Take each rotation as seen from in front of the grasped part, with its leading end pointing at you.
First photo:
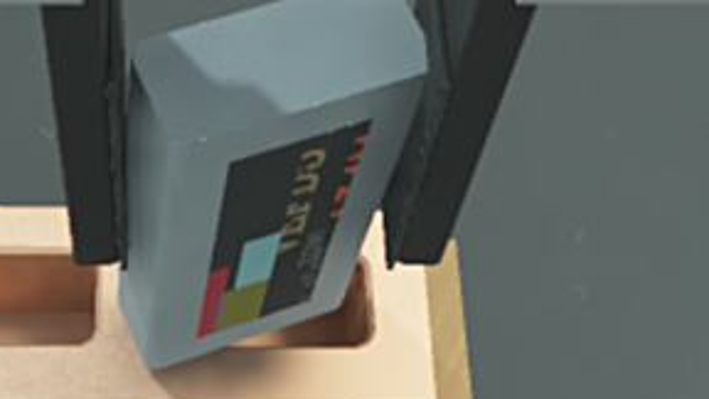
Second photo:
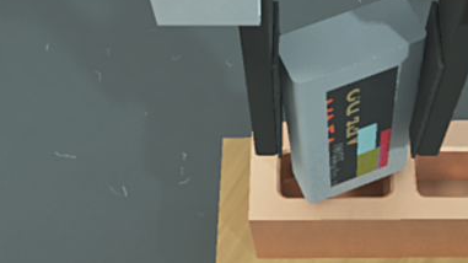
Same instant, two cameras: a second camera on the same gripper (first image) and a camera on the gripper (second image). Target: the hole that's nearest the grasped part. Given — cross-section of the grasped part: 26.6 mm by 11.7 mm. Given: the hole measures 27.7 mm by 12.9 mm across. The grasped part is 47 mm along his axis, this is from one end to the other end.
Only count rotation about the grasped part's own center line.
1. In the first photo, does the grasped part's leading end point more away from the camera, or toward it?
Away
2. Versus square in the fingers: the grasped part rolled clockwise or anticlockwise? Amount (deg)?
22 degrees clockwise
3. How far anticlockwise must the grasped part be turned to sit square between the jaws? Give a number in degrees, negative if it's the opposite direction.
22
